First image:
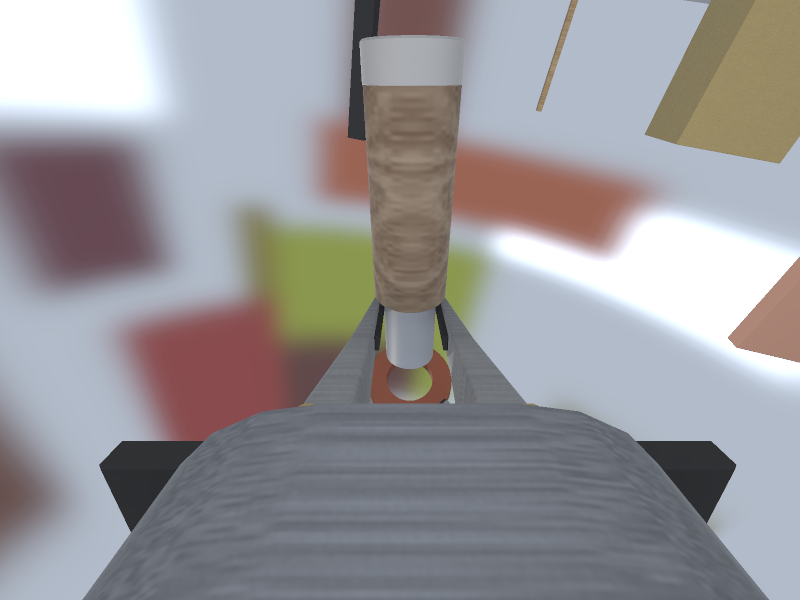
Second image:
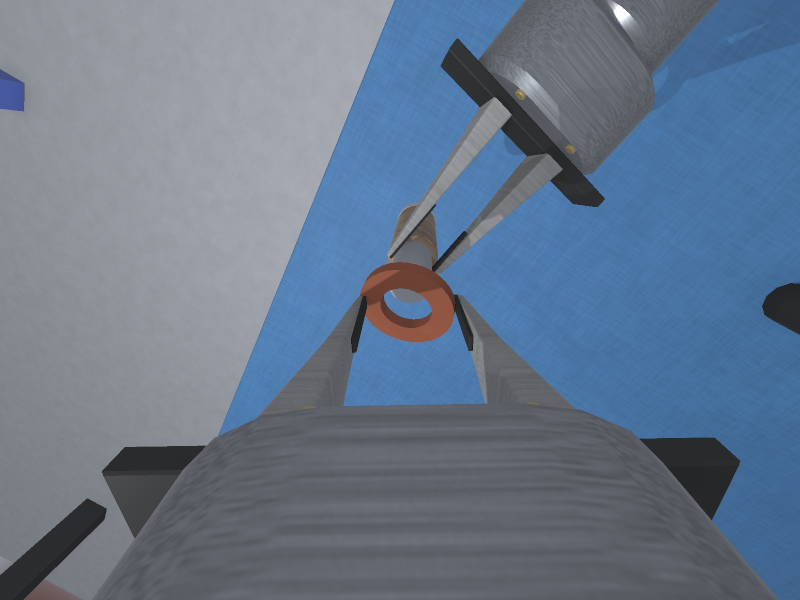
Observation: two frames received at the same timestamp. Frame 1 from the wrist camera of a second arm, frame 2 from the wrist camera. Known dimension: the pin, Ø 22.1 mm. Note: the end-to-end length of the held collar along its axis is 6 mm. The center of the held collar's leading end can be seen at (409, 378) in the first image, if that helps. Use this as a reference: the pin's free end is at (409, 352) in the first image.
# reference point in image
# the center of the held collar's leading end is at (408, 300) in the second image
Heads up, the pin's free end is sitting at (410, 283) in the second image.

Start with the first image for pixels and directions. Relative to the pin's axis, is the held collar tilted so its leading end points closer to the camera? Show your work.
Leading end at (409, 378)
10 mm back along its center line: (409, 386)
If it were straight, that would be at (409, 391)
The difference has a component of 4.5 px farther from the camera
At about 1.51 px/mm, that's 4.5 / 1.51 = 3.0 mm
Its rear end leans asin(3.0 / 10) = 17° that way, so its leading end points closer to the camera
Answer: yes
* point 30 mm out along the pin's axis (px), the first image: (409, 394)
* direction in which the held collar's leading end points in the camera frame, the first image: [-0.01, -0.64, -0.77]
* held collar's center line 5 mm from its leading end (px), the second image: (406, 308)
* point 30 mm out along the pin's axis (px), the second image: (406, 314)
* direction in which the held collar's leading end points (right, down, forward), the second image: [0.24, -0.64, 0.73]
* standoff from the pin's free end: 17.8 mm
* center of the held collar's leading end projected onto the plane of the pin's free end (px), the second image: (410, 283)
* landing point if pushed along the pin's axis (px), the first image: (409, 351)
